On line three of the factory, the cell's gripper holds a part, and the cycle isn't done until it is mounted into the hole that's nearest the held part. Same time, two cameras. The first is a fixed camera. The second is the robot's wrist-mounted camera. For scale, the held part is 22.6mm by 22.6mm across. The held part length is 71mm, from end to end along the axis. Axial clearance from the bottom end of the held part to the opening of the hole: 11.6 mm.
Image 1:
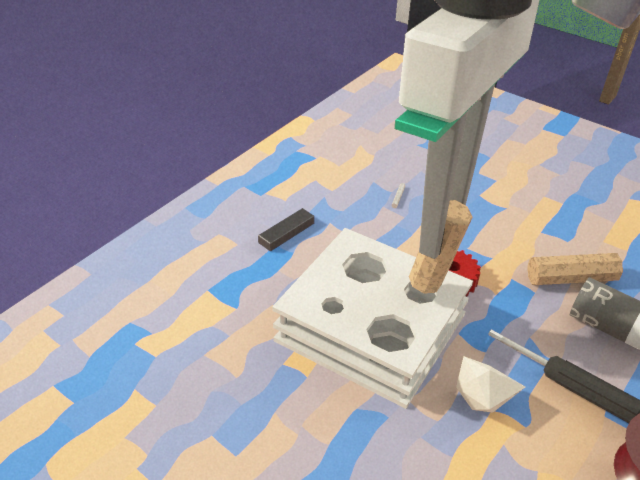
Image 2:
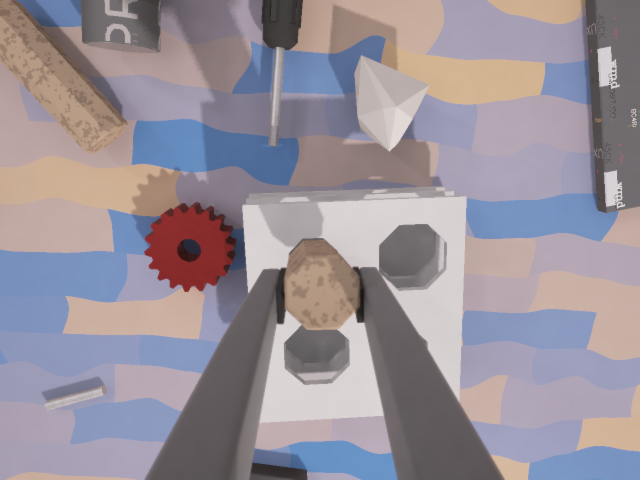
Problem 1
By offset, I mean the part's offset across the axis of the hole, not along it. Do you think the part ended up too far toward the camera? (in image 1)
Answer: Yes
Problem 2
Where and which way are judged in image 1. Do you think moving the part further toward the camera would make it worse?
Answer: Yes
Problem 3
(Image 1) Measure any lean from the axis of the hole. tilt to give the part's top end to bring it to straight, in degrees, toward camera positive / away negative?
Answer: -3°
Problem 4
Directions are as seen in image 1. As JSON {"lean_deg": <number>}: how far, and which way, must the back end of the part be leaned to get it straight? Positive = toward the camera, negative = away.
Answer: {"lean_deg": -3}
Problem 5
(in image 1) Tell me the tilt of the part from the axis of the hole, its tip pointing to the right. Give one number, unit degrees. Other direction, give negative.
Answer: -9
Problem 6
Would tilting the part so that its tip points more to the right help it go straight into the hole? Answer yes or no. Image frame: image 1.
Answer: yes
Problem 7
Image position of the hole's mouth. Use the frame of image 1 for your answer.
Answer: (420, 291)
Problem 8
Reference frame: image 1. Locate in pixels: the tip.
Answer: (424, 281)
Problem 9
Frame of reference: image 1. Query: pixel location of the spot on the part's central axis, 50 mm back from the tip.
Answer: (445, 233)
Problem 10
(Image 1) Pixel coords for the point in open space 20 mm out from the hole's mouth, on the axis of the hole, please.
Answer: (424, 271)
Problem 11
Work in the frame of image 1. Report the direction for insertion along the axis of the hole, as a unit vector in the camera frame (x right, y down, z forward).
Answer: [-0.02, 0.74, 0.67]
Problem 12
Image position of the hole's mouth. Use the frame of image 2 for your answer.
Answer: (313, 262)
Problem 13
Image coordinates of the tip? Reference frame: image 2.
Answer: (314, 265)
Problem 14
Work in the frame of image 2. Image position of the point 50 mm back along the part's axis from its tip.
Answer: (319, 282)
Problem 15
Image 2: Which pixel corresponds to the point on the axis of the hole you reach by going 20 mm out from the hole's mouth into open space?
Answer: (315, 275)
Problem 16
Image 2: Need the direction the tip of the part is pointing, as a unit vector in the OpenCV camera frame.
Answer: [-0.04, -0.07, 1.00]
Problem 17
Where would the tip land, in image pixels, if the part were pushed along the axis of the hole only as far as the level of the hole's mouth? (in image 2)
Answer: (313, 258)
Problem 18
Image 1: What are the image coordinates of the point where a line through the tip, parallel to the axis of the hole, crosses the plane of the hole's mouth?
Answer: (422, 292)
